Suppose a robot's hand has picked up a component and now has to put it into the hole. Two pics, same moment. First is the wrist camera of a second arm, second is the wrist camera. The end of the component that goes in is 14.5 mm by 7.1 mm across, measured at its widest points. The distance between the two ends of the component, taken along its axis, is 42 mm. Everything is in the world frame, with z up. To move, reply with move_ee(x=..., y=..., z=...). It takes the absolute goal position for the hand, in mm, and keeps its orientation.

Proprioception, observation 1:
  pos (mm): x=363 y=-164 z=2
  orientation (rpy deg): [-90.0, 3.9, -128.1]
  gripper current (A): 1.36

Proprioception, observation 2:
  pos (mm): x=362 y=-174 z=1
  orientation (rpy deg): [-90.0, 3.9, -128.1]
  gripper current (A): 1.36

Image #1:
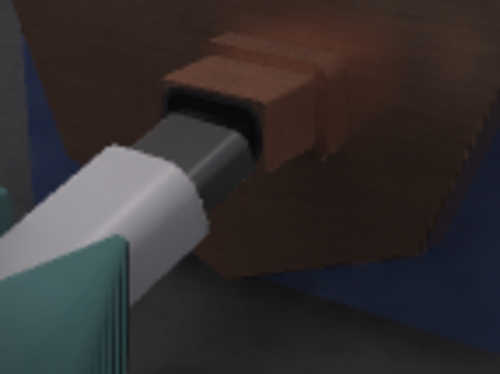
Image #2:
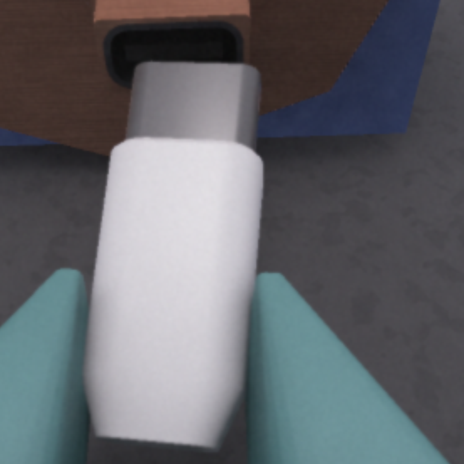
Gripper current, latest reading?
1.36 A
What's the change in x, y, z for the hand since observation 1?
x=-1 y=-10 z=-1
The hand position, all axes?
x=362 y=-174 z=1
